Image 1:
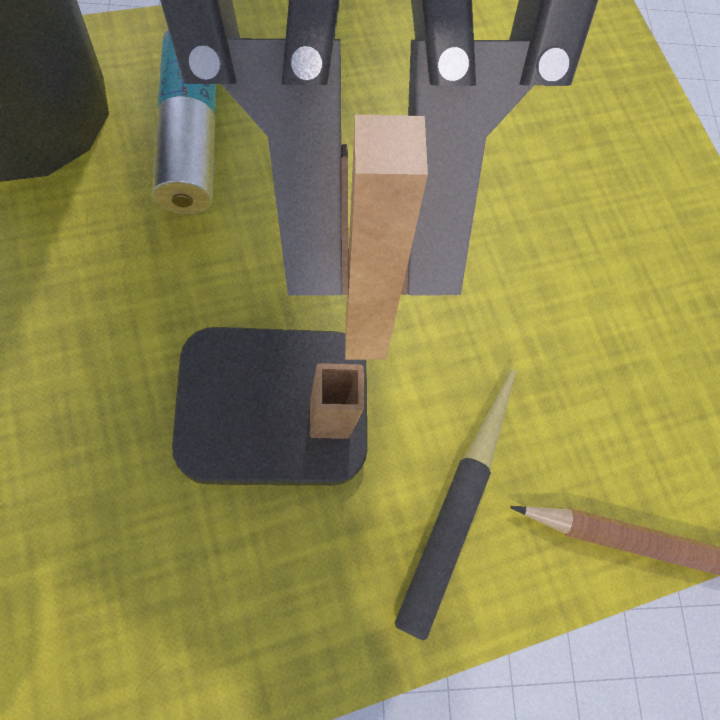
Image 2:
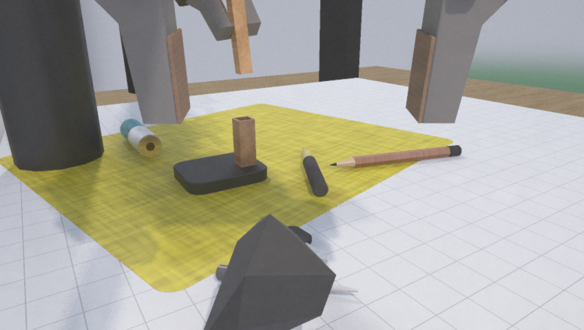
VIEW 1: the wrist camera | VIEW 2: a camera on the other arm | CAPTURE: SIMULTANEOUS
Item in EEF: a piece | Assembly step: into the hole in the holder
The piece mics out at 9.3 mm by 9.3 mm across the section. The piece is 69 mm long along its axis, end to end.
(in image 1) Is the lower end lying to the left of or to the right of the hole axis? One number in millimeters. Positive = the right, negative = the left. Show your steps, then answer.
Lower end at (365, 340), hole at (340, 386)
Gap along the axis ≈ 32.8 mm
Pushed straight in, it lands at (350, 383)
Its miss has a component of 8.6 px to the right
Scale that way ≈ 3.61 px/mm
Offset = 8.6 / 3.61 = 2.4 mm
Answer: 2.4

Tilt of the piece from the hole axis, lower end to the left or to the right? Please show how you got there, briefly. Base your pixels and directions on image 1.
Lower end at (365, 340)
50 mm back along its center line: (380, 221)
If it were straight, that would be at (406, 225)
The difference has a component of 25.7 px to the left
At about 6.35 px/mm, that's 25.7 / 6.35 = 4.0 mm
Its back end leans asin(4.0 / 50) = 5° that way, so its lower end points to the right
Answer: Right

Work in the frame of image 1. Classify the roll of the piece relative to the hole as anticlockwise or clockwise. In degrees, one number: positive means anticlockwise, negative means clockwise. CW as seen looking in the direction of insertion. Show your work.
Across its lower end, its midline runs from (345, 340) to (385, 340)
Matched to the hole, that would run from (345, 340) to (385, 340)
So it's rolled about 0°
Answer: 0

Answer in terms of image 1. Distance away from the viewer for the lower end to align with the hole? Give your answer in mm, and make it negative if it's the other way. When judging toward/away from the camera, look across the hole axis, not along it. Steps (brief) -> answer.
Image 1: lower end at (365, 340), hole at (340, 386)
Image 2: lower end at (244, 73), hole at (243, 118)
Let g be the gap along the axis, d the offset away from image 1's camera, and s the offset to the right in image 1
s ≈ 2.4 mm
In image 1 it looks 11.9 mm out along the axis: 0.31 g + 0.95 d - 0.02 s = 11.9
In image 2 it looks 32.4 mm out along the axis: 0.97 g + 0.23 d + 0.02 s = 32.4
Solving: g = 32.9 mm, d = 1.8 mm
Answer: -1.8

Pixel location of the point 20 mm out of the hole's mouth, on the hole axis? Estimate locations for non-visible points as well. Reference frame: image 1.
(347, 362)

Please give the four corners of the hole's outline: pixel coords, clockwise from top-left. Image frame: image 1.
(322, 368), (358, 369), (358, 404), (321, 403)

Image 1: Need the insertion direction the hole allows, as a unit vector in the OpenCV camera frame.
[-0.12, 0.33, 0.94]

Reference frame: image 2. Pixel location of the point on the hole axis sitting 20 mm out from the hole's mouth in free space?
(242, 91)

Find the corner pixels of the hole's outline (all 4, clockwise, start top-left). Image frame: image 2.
(234, 118), (246, 116), (252, 119), (239, 120)

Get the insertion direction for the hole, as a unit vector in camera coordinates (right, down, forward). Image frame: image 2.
[0.01, 0.94, 0.34]

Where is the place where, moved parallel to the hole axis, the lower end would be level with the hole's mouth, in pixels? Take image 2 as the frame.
(246, 117)
